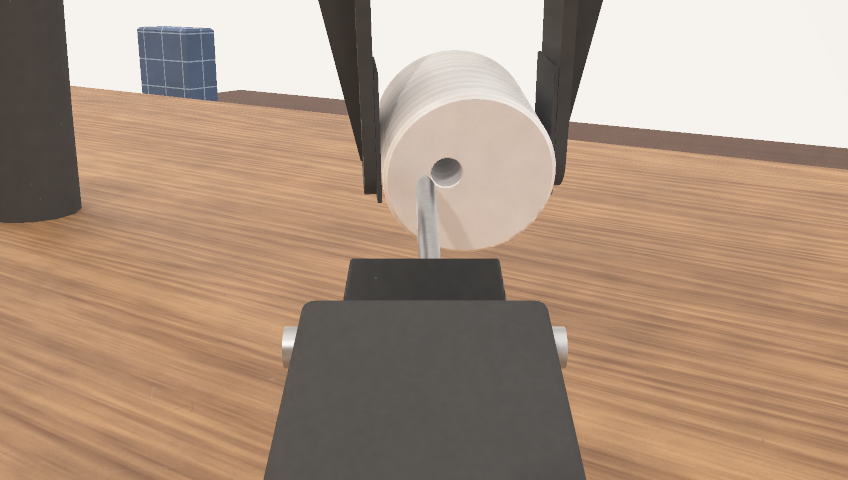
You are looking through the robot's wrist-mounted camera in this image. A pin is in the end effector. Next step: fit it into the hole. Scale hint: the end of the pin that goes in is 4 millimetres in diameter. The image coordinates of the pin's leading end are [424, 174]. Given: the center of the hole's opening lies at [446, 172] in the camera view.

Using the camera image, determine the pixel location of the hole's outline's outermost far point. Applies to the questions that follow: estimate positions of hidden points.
[450, 186]

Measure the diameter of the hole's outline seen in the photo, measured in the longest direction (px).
32

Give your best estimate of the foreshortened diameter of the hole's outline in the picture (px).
28

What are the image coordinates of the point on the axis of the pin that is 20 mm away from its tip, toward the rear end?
[427, 218]

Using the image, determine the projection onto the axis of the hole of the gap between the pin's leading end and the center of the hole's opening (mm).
2.1

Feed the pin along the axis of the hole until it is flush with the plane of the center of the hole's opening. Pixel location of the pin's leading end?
[423, 170]

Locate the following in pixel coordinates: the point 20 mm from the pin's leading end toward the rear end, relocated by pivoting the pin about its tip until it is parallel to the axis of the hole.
[435, 218]

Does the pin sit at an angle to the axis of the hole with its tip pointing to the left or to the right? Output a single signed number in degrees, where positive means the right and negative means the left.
4.4

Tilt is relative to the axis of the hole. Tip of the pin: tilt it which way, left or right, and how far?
4.4° to the left

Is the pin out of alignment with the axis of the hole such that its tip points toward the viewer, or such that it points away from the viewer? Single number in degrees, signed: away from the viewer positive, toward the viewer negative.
1.3

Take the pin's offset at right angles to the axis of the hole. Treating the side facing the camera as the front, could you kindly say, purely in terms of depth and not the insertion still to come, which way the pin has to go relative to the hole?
Toward the back

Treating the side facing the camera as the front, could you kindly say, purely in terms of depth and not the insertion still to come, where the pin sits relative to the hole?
In front of it
